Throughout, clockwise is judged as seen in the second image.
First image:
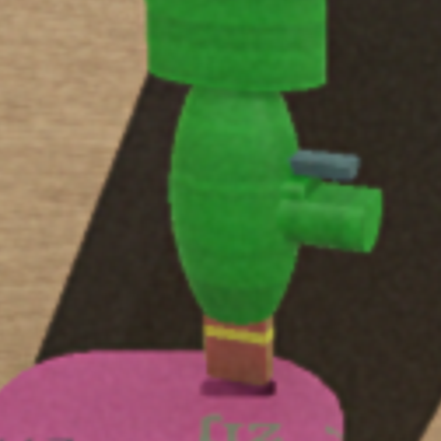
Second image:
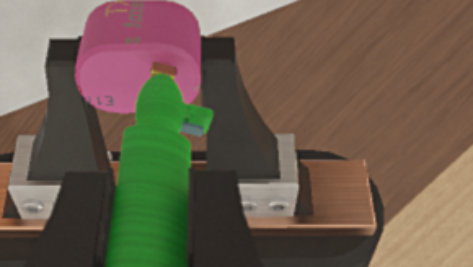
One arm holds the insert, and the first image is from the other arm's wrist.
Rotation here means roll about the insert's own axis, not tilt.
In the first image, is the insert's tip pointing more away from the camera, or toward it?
away

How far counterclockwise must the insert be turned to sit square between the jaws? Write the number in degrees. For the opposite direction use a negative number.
19

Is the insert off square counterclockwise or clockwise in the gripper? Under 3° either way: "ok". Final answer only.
clockwise
